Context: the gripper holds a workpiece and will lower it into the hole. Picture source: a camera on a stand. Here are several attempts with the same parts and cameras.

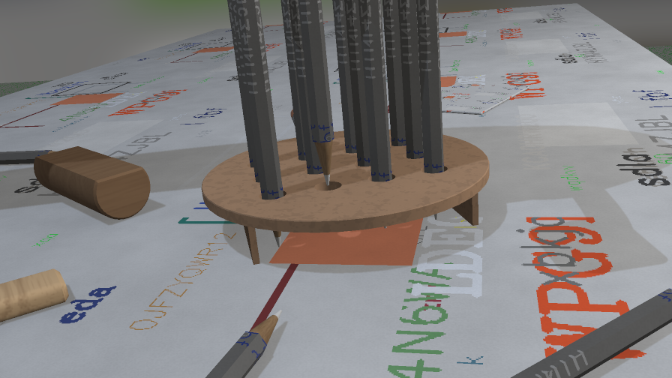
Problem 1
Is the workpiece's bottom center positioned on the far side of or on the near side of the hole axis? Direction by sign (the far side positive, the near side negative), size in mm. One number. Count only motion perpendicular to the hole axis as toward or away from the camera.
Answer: 0.0

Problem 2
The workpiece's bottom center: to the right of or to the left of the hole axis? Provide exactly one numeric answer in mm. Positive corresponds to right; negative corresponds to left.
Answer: 0.0

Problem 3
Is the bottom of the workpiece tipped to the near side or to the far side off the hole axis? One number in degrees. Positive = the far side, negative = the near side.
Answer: 0

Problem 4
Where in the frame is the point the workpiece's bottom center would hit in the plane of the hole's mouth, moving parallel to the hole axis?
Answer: [328, 186]

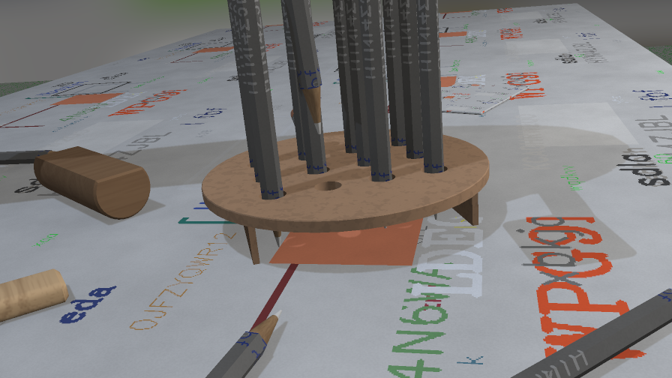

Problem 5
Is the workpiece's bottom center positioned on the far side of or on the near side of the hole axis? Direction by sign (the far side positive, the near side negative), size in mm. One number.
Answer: 1.6

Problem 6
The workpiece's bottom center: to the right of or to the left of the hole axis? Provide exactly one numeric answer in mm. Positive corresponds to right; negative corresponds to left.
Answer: -1.6

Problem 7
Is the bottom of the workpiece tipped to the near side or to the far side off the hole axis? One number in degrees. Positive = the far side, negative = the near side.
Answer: 0

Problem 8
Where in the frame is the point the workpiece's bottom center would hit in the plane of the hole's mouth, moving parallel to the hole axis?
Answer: [324, 185]
